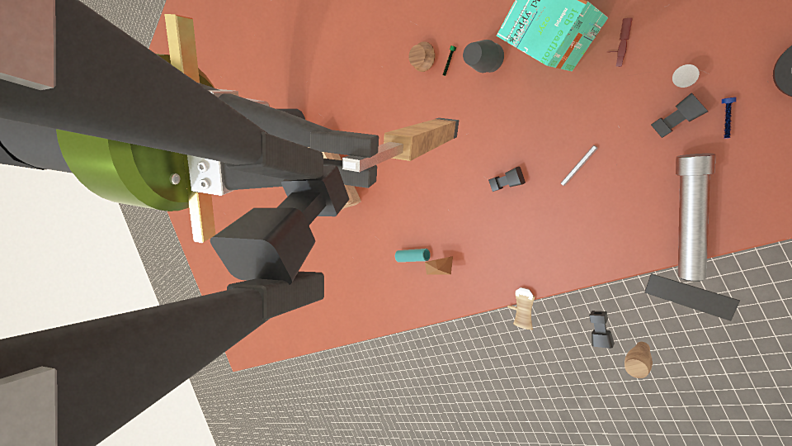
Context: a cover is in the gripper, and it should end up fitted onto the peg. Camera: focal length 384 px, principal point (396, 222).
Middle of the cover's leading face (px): (323, 183)
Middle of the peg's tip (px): (349, 165)
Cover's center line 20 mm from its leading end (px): (288, 220)
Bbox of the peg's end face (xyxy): [343, 161, 355, 169]
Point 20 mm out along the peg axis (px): (322, 175)
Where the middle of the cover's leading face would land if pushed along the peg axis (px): (365, 165)
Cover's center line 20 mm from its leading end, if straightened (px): (284, 199)
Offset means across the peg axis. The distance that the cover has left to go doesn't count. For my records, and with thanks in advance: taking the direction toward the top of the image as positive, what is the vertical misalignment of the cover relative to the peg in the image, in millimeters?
-2.5 mm
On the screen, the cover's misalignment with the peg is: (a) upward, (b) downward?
(b) downward
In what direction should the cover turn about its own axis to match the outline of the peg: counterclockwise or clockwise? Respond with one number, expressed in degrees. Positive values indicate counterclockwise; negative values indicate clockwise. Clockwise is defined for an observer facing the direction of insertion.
-11.9
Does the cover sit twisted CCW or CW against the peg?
It sits twisted 11.9° CCW.
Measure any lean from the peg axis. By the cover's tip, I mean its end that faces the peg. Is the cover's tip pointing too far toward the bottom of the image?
No
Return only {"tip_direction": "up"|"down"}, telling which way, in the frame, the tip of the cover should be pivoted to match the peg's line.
{"tip_direction": "down"}
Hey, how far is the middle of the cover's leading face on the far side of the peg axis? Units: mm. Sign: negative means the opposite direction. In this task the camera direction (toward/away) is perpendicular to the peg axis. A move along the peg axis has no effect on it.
-6.6
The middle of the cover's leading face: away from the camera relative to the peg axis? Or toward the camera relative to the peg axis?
Toward
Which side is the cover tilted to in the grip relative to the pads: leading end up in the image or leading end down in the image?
Up
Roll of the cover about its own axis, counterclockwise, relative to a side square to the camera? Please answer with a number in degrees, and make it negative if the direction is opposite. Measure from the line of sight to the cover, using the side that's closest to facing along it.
-35.0
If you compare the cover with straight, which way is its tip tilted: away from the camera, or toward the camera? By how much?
Toward the camera, 8.3 degrees
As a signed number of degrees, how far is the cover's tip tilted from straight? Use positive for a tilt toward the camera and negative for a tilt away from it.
+8.3°
